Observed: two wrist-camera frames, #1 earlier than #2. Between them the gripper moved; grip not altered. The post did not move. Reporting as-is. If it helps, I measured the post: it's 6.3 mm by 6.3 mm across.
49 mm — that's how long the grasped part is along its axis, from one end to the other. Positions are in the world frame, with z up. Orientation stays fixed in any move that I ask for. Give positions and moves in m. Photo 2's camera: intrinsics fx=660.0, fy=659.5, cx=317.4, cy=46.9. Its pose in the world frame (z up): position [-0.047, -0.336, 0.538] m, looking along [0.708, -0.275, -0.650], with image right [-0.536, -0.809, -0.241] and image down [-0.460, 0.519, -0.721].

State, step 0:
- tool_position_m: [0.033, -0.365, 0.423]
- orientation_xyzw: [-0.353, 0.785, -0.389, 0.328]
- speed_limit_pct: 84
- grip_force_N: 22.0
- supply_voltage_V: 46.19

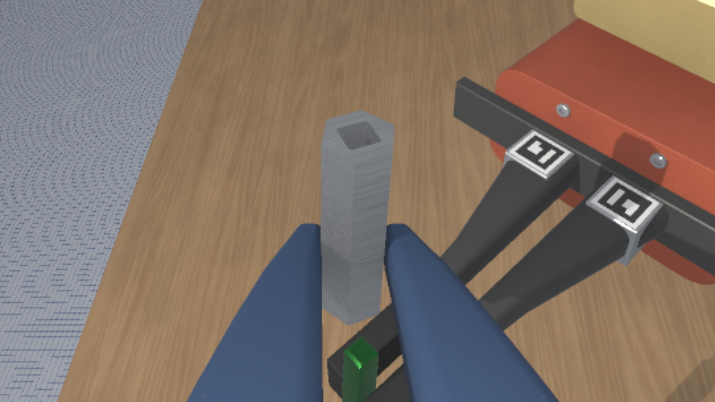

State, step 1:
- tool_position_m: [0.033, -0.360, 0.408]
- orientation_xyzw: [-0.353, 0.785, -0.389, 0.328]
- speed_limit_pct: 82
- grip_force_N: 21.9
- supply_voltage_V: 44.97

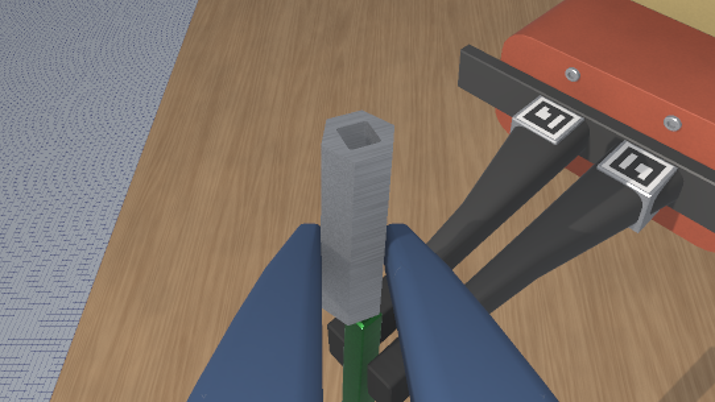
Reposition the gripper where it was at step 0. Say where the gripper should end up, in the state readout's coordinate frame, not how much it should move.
[0.033, -0.365, 0.423]
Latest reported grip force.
21.9 N
